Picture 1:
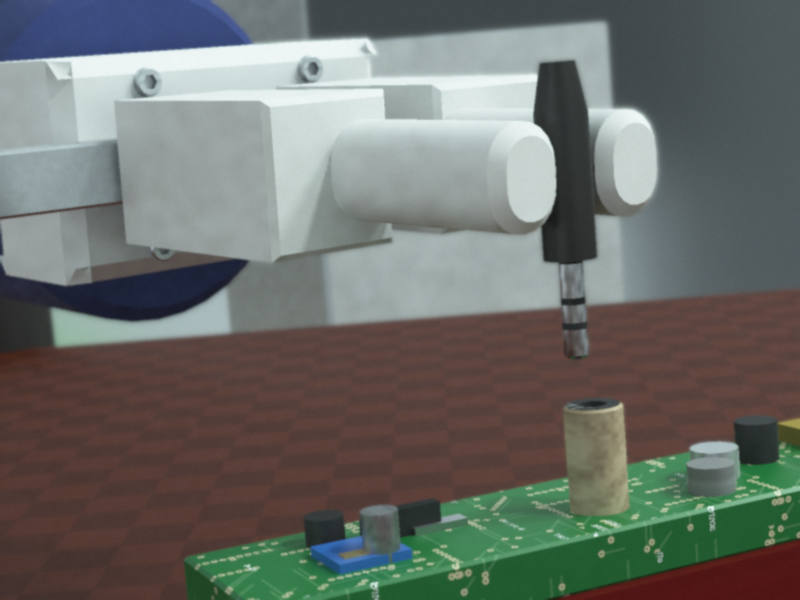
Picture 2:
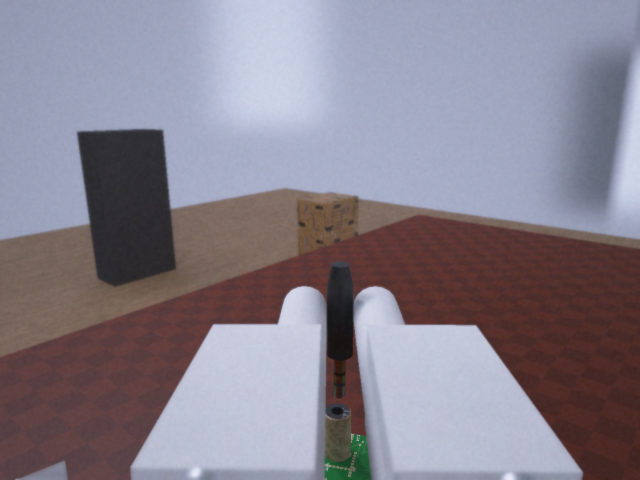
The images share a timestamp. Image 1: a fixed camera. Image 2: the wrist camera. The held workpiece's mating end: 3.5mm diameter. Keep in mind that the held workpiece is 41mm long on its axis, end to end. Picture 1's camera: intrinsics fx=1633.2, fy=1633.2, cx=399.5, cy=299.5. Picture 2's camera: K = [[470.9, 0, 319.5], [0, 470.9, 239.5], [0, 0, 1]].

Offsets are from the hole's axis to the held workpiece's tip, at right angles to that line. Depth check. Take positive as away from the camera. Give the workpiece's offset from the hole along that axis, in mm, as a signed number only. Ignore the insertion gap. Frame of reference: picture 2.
-2.0
